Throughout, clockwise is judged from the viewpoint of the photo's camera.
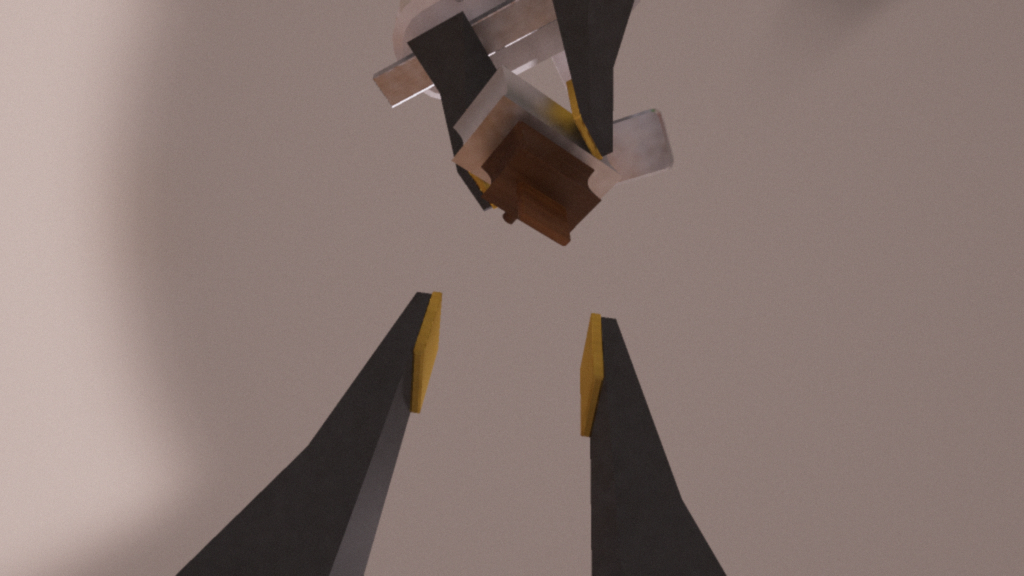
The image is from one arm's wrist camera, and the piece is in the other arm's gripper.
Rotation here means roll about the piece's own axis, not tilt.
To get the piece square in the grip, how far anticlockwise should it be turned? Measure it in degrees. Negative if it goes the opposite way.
-25
